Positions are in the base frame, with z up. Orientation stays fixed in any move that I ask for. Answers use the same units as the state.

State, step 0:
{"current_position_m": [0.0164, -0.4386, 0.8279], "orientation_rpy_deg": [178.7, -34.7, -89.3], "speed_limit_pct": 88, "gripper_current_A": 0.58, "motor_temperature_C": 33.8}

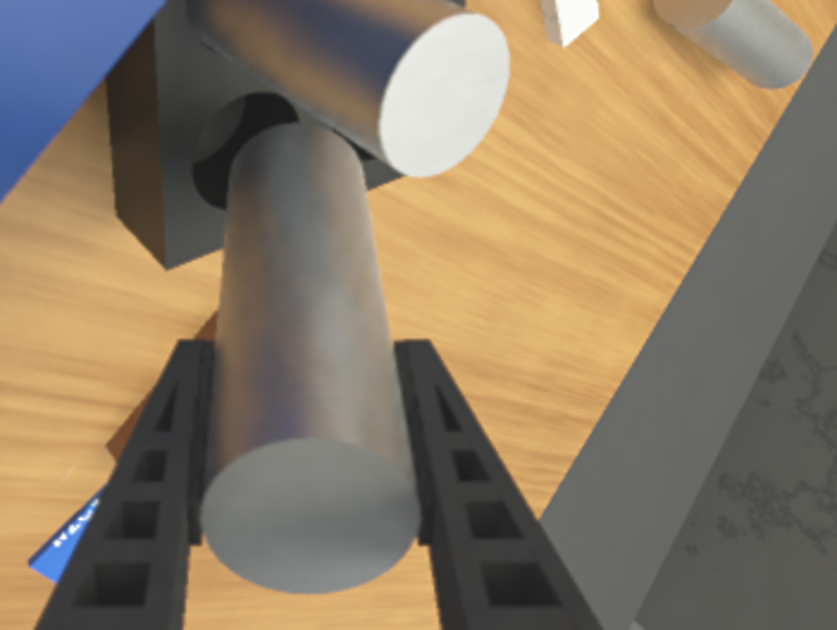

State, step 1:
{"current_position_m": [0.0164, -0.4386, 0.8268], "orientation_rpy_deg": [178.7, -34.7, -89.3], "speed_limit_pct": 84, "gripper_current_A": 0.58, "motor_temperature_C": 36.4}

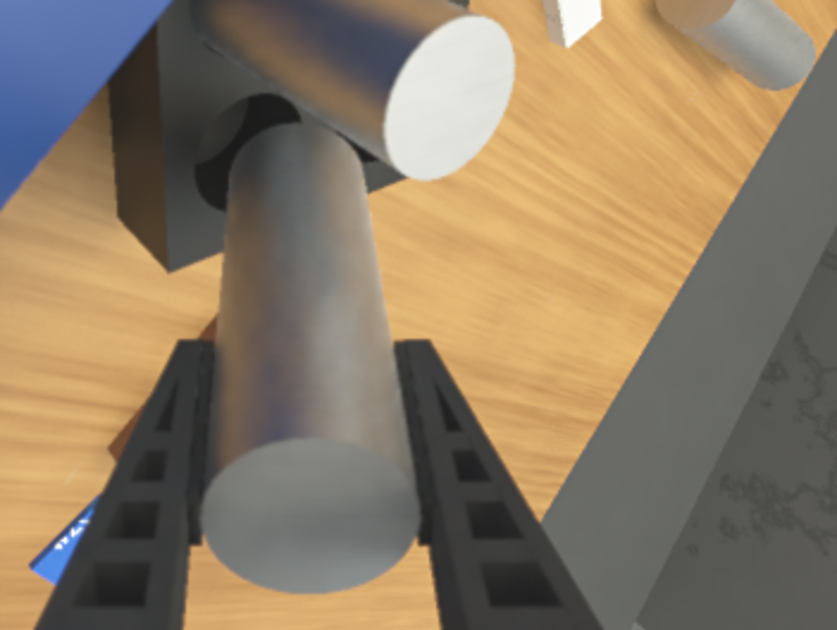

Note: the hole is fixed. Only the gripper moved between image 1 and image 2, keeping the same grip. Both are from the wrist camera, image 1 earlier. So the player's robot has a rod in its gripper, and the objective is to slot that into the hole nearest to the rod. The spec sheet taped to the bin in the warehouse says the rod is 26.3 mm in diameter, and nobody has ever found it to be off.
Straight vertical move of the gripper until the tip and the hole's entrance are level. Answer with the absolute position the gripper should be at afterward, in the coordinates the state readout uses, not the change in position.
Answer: [0.0164, -0.4386, 0.8110]
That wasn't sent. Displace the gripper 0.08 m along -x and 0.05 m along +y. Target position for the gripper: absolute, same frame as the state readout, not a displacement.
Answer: [-0.0636, -0.3886, 0.8268]
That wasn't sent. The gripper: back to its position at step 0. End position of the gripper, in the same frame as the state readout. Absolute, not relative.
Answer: [0.0164, -0.4386, 0.8279]
